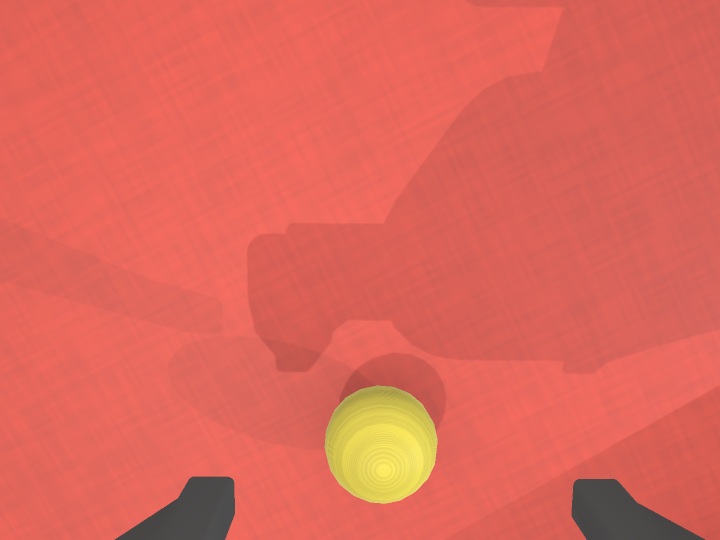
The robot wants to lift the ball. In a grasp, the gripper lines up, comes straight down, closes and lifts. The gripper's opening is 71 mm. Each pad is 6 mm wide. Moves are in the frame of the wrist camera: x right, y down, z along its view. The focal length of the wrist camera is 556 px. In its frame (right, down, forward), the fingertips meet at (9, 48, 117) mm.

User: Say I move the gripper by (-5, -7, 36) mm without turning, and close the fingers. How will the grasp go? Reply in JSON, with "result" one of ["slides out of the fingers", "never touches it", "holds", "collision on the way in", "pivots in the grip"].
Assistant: {"result": "holds"}
